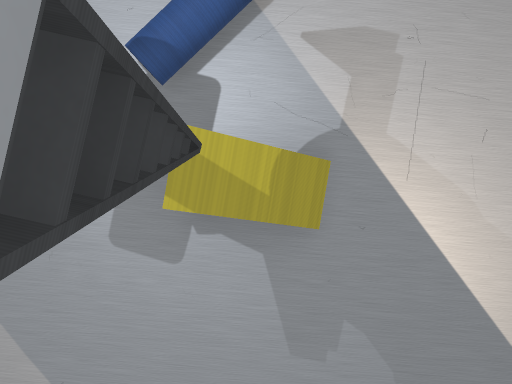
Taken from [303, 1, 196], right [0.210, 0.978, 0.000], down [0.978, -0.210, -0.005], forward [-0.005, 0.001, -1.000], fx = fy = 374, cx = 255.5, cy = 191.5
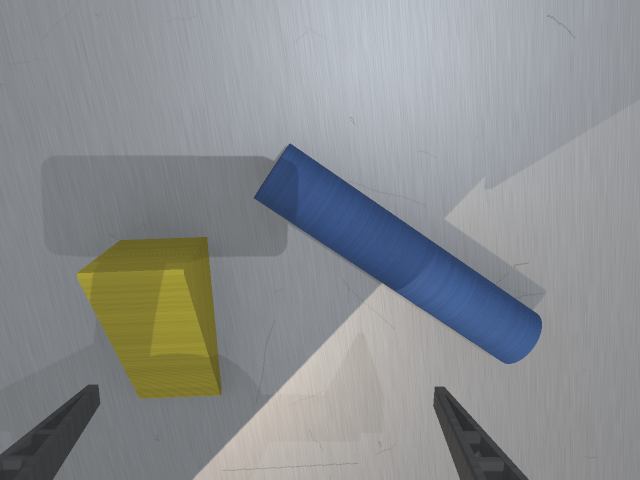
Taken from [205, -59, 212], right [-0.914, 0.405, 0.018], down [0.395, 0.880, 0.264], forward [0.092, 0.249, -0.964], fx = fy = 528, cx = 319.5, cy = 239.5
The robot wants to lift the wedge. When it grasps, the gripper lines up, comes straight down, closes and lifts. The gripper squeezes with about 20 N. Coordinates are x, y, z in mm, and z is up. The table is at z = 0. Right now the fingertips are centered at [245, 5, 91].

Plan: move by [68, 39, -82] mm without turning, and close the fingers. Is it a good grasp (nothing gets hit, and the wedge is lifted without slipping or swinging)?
No

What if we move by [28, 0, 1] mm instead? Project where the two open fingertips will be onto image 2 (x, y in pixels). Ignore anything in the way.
[4, 435] and [335, 436]

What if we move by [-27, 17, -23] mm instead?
[236, 364] and [519, 366]

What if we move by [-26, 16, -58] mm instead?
[245, 316] and [479, 318]

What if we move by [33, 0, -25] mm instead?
[37, 388] and [316, 390]

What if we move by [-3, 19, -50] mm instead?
[187, 357] and [428, 359]

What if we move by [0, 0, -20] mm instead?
[126, 356] and [418, 358]

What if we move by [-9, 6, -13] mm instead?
[157, 374] and [461, 376]
